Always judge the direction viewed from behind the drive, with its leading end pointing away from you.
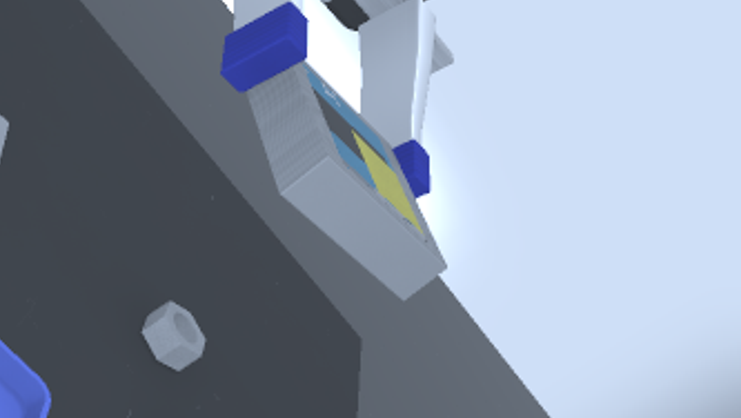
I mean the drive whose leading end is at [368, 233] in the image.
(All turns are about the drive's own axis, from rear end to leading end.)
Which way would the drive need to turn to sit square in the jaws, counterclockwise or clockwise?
Counterclockwise
